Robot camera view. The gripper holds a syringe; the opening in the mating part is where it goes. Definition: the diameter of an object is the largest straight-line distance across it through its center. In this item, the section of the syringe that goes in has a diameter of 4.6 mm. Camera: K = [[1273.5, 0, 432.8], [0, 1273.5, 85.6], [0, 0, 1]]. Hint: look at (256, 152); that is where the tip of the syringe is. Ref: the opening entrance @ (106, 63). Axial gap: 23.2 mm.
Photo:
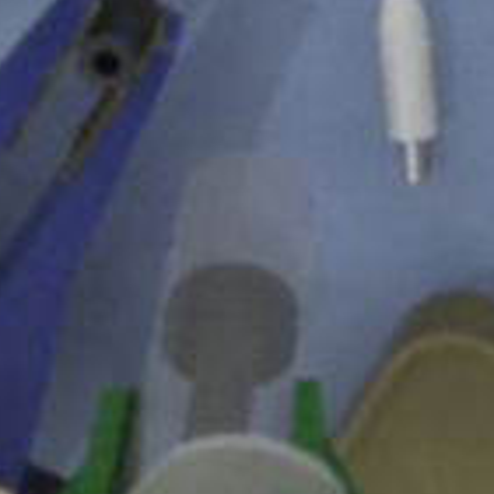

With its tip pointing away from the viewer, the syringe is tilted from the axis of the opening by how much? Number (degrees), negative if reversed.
-5.4
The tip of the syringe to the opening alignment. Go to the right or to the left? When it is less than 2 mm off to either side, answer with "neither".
left
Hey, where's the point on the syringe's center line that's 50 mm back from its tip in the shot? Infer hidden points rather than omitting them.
(221, 398)
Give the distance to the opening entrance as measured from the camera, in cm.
22.0 cm
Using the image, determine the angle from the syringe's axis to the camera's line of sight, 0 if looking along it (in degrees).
37.0°
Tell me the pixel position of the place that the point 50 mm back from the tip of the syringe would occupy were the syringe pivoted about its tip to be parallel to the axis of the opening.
(226, 370)
